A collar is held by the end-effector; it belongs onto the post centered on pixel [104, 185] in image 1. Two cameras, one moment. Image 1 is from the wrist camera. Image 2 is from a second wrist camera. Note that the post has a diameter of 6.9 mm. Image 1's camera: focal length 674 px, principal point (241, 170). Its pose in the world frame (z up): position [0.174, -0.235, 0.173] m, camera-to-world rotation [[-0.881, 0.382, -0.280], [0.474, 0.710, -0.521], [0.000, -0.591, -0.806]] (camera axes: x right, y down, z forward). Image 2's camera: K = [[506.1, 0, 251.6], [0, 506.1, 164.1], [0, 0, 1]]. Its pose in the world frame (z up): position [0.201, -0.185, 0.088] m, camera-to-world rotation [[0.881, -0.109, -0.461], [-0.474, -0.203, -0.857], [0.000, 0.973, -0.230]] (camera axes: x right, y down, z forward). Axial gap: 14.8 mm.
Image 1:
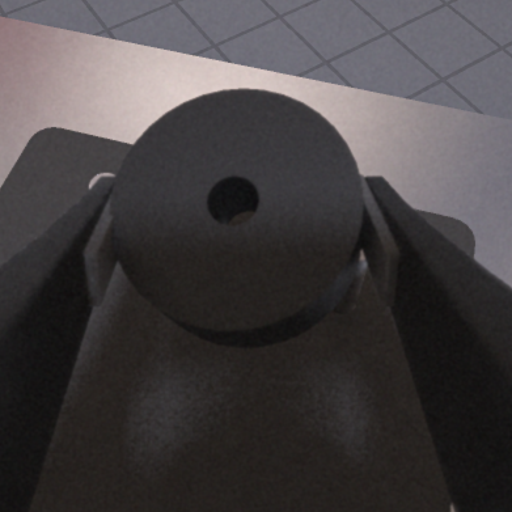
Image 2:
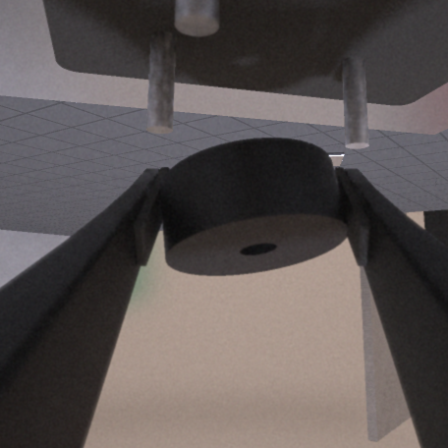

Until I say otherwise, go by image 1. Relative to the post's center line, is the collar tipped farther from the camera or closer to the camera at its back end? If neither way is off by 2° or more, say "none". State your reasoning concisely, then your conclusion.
If it were straight, the collar would be seen about 31° from end-on
It's seen about 20° from end-on
Its back end leans 31 - 20 = 11° closer to the camera, so its leading end points farther from the camera
Final answer: closer
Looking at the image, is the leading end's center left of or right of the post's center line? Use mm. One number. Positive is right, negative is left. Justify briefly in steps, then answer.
Leading end at (248, 233), post at (104, 185)
Gap along the axis ≈ 14.8 mm
Pushed straight on, it lands at (247, 270)
Its miss has a component of 128.3 px right
Scale that way ≈ 4.65 px/mm
Offset = 128.3 / 4.65 = 27.6 mm
Final answer: +27.6
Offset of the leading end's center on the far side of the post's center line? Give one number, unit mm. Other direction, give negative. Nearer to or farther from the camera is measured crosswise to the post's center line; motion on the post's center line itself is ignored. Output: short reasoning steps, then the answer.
Image 1: leading end at (248, 233), post at (104, 185)
Image 2: leading end at (246, 180), post at (357, 145)
Let g be the gap along the axis, d the offset away from image 1's camera, and s the offset to the right in image 1
s ≈ 27.6 mm
In image 1 it looks -16.1 mm out along the axis: 0.6 g + 0.79 d - 0.12 s = -16.1
In image 2 it looks 7.1 mm out along the axis: 0.97 g + 0.26 d - 0.01 s = 7.1
Solving: g = 15.0 mm, d = -27.6 mm
Final answer: -27.6
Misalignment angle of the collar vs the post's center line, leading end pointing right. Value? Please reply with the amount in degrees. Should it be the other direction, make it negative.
+11
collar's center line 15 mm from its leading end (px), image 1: (235, 206)
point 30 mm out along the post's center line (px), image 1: (78, 94)
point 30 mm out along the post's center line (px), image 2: (362, 248)
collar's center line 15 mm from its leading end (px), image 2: (256, 238)
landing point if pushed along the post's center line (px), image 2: (247, 123)
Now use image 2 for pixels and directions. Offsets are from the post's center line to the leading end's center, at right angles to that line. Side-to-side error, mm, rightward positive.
-29.7 mm
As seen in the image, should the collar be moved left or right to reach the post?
Right
